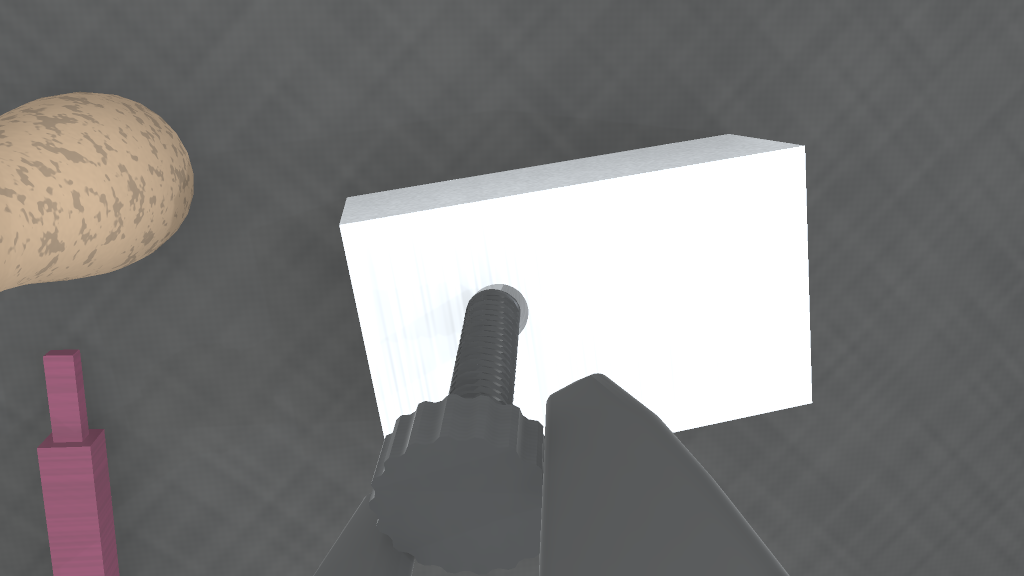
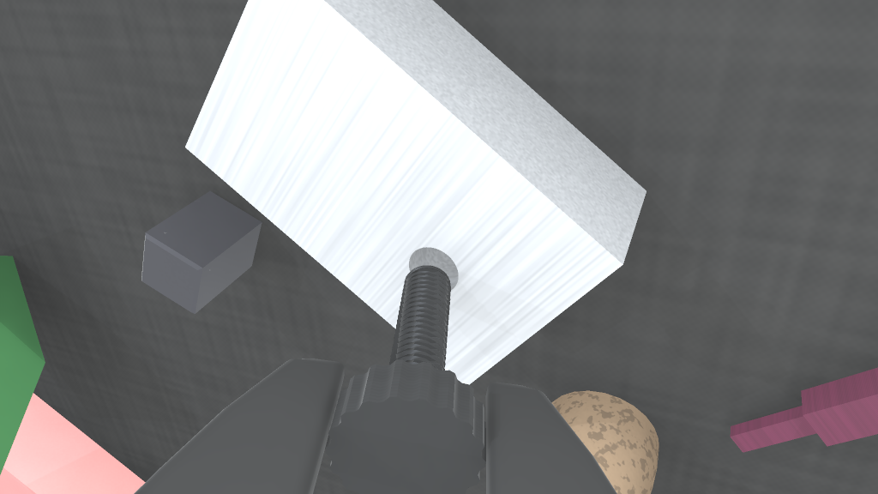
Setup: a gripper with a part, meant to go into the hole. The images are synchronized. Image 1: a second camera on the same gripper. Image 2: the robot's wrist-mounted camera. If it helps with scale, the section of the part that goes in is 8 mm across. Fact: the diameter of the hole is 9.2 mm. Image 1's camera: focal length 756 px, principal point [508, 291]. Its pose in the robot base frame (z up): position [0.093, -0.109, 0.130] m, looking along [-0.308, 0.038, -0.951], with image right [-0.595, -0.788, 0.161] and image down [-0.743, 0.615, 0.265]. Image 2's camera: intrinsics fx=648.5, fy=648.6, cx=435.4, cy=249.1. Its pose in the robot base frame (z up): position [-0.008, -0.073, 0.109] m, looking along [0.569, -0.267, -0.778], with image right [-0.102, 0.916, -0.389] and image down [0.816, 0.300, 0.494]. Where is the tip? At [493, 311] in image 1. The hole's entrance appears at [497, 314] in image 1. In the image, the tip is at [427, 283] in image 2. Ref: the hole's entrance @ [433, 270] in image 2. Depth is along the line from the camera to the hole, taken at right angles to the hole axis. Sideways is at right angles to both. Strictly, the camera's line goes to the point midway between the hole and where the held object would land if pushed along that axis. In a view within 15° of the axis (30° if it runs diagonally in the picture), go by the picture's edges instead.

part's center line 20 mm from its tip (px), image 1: [480, 399]
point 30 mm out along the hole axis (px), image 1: [538, 396]
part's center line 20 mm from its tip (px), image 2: [417, 361]
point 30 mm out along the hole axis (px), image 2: [345, 387]
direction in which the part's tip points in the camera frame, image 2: [0.06, -0.50, 0.86]
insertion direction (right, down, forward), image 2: [0.39, -0.49, 0.78]
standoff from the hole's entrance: 2.1 mm
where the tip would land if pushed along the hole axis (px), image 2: [432, 277]
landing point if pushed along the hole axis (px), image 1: [491, 307]
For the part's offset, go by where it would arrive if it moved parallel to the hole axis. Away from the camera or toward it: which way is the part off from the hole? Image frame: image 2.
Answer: away
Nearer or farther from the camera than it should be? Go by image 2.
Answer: farther
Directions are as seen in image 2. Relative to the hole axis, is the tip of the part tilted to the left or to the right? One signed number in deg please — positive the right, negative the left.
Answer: -16
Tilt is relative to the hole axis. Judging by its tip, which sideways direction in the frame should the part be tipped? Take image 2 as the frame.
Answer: Right
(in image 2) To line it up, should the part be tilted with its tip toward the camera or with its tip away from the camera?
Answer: Tilt it 12° with its tip toward the camera.
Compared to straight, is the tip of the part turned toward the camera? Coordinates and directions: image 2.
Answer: No
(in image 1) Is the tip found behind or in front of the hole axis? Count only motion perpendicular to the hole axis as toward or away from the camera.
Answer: in front
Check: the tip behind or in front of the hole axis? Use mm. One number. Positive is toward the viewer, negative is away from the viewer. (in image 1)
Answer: 1.4
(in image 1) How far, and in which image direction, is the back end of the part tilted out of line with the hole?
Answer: 18° to the left
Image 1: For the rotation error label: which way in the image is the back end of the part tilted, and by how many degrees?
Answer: Left, 18°
